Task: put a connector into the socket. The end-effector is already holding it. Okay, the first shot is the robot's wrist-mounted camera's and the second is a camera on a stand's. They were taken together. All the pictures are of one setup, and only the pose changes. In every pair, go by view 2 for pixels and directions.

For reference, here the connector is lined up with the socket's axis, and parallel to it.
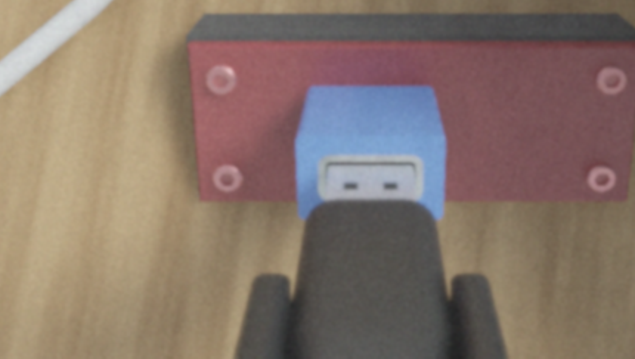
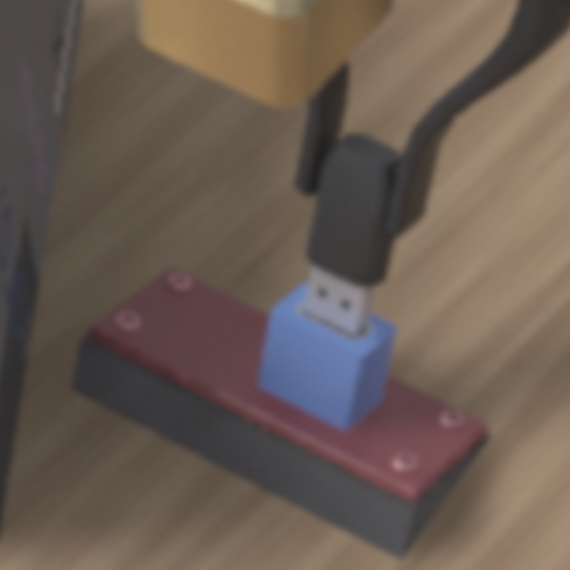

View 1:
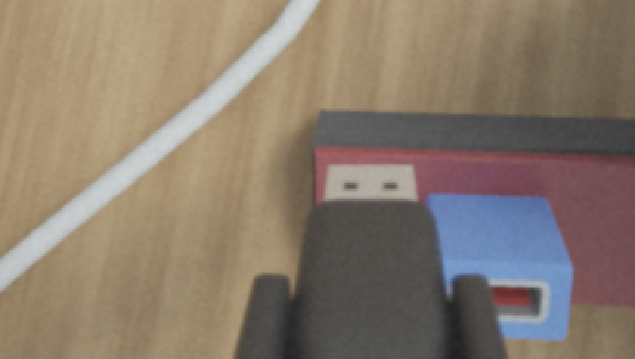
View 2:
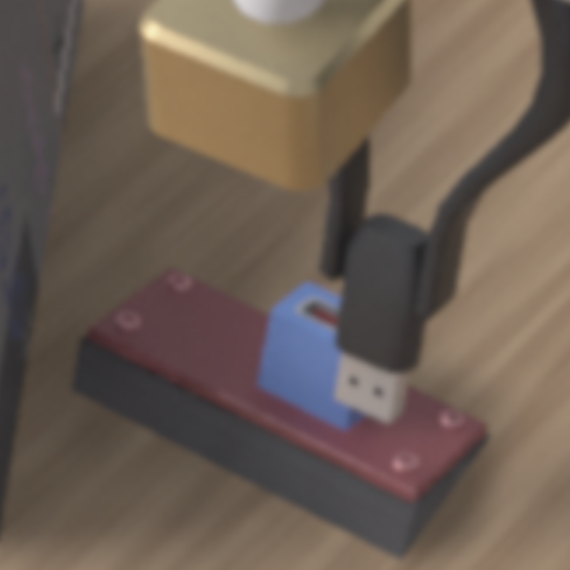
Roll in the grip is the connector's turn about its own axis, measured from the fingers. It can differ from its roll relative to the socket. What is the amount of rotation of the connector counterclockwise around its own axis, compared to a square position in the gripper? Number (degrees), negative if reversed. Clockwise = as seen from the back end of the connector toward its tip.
0

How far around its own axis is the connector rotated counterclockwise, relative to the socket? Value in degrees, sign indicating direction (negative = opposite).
0

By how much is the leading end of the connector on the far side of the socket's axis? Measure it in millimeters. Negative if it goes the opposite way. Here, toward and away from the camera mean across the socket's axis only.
-26

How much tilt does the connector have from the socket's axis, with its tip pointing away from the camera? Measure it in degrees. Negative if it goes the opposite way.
-1

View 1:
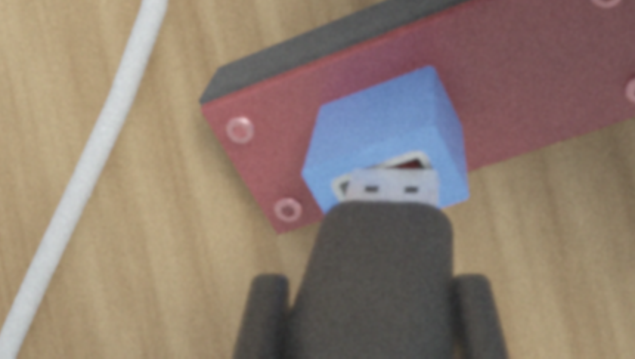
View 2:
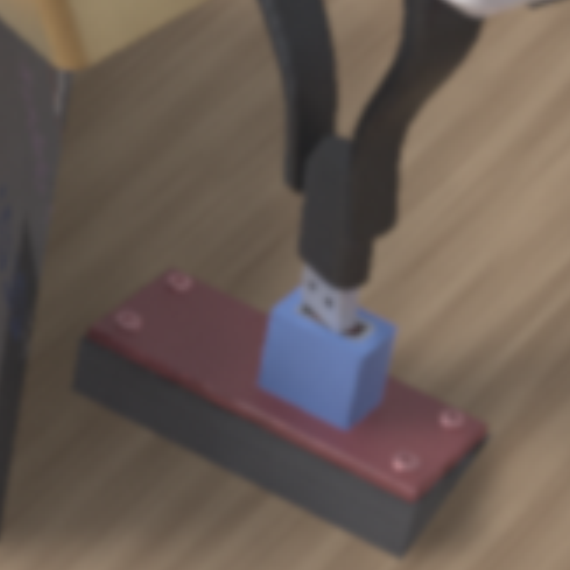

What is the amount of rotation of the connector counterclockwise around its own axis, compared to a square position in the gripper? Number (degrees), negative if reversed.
+3

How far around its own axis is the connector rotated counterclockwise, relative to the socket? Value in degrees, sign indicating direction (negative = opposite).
-21

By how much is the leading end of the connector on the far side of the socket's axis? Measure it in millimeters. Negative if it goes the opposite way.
+1

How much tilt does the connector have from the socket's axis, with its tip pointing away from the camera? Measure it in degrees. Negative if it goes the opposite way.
+7

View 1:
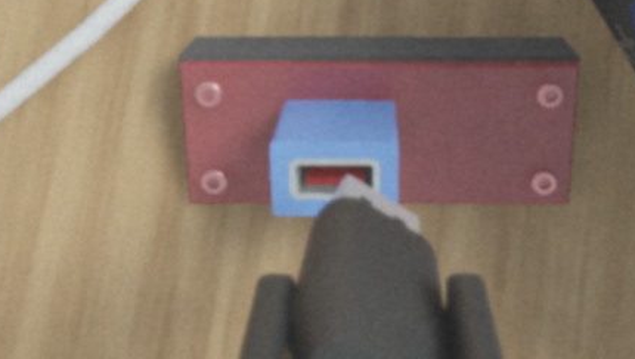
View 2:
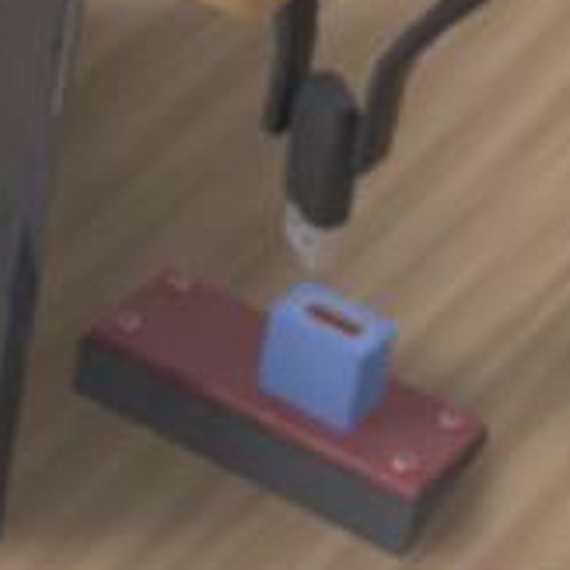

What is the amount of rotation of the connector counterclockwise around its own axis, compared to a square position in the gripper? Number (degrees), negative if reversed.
-32

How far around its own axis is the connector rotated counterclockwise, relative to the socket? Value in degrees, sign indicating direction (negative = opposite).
-32

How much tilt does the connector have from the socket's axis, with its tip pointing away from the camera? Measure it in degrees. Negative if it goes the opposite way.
+7

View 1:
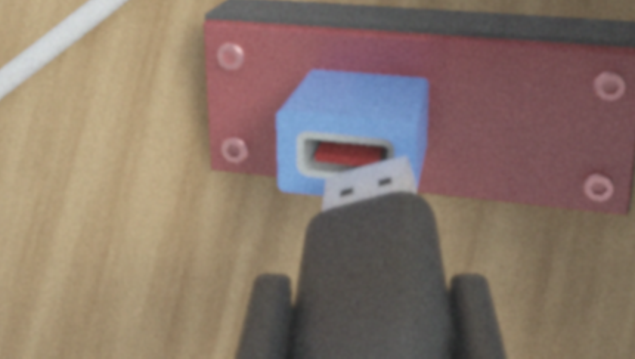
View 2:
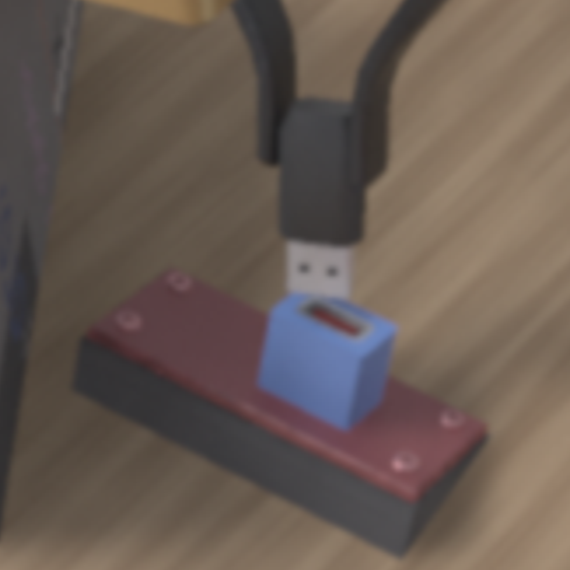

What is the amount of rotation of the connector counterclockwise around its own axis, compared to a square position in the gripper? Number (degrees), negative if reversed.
+17

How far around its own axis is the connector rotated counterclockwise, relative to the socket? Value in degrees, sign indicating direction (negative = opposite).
+17

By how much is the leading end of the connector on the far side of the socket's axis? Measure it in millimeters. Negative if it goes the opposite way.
+3

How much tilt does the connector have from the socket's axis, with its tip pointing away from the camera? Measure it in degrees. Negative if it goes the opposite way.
-5
